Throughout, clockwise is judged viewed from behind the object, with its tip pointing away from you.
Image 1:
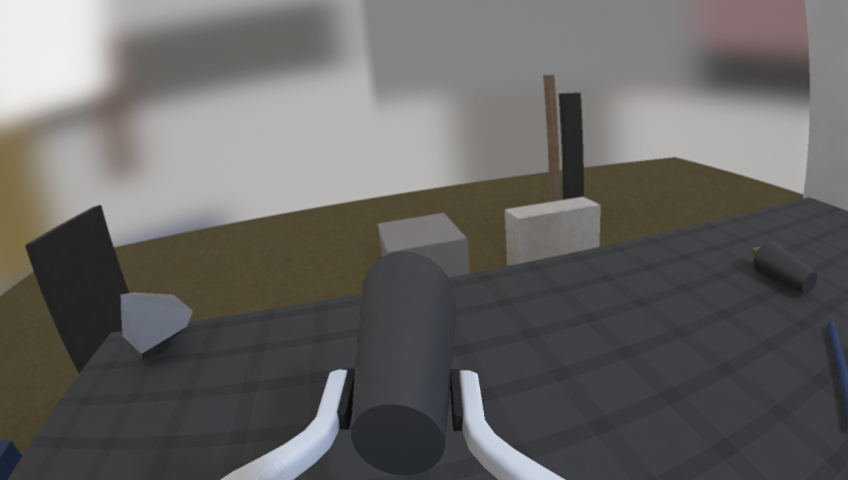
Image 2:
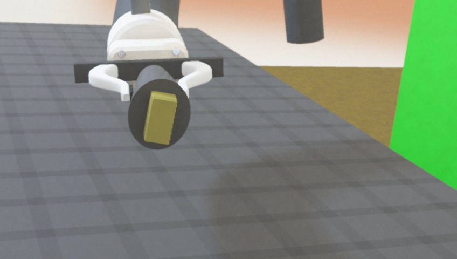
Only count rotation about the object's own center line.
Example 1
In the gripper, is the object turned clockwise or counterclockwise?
Counterclockwise

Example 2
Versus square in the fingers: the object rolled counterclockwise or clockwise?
Counterclockwise
